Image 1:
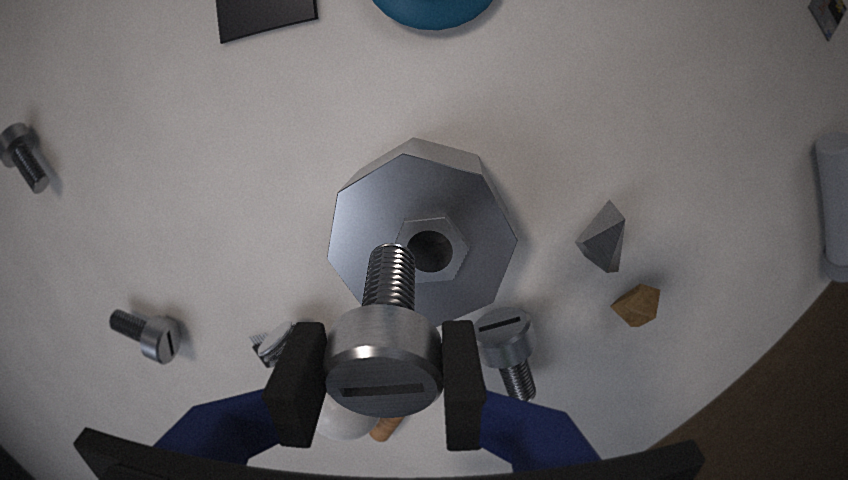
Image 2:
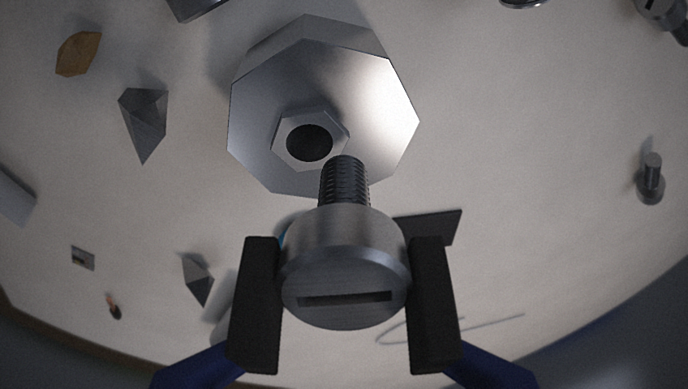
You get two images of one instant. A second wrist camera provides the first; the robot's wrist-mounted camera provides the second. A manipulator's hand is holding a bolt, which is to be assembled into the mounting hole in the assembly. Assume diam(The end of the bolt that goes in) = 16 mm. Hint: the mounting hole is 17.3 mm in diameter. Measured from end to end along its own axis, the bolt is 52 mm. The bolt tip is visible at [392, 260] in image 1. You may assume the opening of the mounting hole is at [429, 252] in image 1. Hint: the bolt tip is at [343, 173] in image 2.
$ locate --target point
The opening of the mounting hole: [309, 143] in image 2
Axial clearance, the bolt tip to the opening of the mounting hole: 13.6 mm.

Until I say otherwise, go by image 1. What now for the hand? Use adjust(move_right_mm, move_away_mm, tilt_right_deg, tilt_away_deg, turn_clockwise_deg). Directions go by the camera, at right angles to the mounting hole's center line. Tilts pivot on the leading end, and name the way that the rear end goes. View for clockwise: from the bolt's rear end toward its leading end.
adjust(11.9, 0.2, -7, -9, 0)
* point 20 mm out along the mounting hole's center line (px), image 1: [425, 279]
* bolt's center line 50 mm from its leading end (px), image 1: [381, 385]
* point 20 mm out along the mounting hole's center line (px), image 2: [309, 181]
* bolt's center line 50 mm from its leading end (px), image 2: [343, 293]
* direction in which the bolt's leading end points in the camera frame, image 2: [0.00, -0.58, 0.82]
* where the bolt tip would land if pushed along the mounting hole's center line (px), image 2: [340, 149]
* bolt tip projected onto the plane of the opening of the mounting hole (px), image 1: [398, 243]
